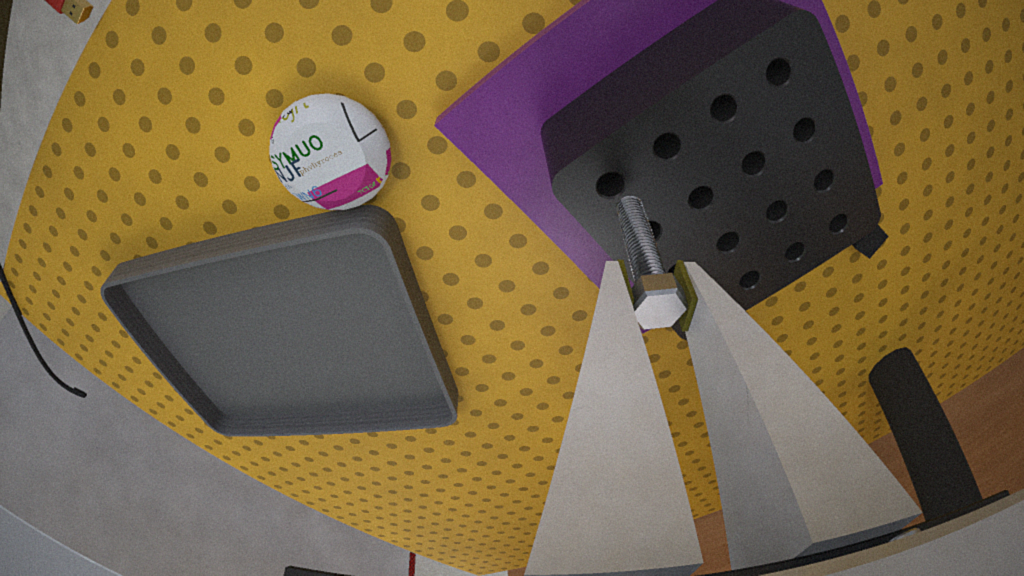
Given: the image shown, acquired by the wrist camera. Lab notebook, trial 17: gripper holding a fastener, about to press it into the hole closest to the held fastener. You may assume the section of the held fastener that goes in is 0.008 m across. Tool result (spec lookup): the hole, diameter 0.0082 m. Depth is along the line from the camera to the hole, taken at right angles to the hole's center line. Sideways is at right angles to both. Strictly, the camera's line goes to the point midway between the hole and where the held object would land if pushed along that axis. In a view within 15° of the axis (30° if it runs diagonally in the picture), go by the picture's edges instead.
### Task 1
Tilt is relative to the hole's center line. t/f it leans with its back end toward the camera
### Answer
false

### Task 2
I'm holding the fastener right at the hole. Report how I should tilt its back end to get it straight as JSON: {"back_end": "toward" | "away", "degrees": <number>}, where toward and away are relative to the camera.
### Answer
{"back_end": "toward", "degrees": 2}

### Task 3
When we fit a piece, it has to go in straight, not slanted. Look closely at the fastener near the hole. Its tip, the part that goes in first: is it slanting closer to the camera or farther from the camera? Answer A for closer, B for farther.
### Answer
A

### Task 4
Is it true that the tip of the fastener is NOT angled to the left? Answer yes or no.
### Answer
yes

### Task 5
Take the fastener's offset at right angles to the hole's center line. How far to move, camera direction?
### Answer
4 mm toward the camera.

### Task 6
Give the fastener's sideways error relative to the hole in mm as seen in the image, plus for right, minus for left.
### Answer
+2 mm
